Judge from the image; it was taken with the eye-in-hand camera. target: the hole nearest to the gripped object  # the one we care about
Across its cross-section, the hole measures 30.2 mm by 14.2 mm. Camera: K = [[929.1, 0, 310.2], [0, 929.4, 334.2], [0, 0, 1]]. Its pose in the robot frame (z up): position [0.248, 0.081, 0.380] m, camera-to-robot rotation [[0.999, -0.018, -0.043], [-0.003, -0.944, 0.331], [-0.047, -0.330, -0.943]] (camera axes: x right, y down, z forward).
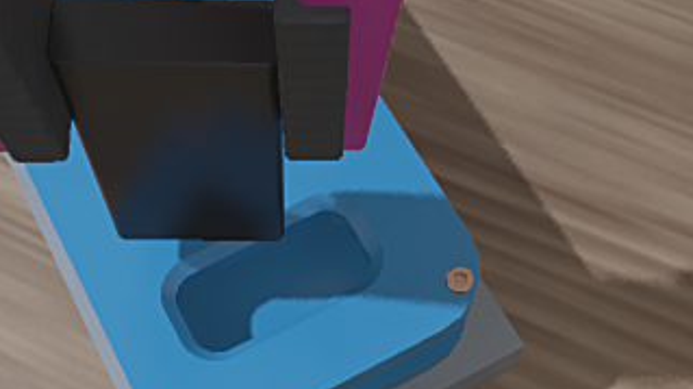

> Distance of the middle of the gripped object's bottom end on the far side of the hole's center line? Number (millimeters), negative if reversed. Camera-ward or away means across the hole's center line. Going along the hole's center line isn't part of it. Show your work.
Bottom at (201, 214), hole at (272, 274)
Gap along the axis ≈ 7.6 mm
Pushed straight in, it lands at (209, 236)
Its miss has a component of 53.7 px away from the camera
Scale that way ≈ 5.87 px/mm
Offset = 53.7 / 5.87 = 9.1 mm
Answer: 9.1
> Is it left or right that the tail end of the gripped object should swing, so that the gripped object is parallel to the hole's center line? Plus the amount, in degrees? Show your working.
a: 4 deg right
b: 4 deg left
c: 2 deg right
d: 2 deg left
Bottom at (201, 214)
30 mm back along its center line: (178, 97)
If it were straight, that would be at (161, 100)
The difference has a component of 17.0 px right
At about 8.46 px/mm, that's 17.0 / 8.46 = 2.0 mm
Its tail end leans asin(2.0 / 30) = 4° that way, so its bottom points left
Answer: b
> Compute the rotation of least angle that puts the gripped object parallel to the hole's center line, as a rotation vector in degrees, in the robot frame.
[1, -4, 0]
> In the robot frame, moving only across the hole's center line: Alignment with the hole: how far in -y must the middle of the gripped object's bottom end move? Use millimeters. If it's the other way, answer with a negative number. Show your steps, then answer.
Move right ≈ 7.8 mm, along [0.96, 0.27, 0.00]
Move away from the camera ≈ -9.2 mm, along [-0.27, 0.96, 0.00]
y: 7.8 × 0.27 + -9.2 × 0.96 = -6.7 mm
Answer: 6.7
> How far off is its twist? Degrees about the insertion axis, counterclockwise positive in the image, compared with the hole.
-28
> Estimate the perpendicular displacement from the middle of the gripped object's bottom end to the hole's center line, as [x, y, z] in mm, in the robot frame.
[10.0, -6.7, 0.0]
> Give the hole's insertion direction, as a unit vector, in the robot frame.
[0.00, 0.00, -1.00]
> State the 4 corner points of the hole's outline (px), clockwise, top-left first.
(164, 281), (336, 195), (380, 268), (203, 358)
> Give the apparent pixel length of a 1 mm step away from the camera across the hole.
6.0
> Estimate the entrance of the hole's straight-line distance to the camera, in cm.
14.3 cm
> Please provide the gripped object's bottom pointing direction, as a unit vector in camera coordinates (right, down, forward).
[-0.02, 0.34, 0.94]
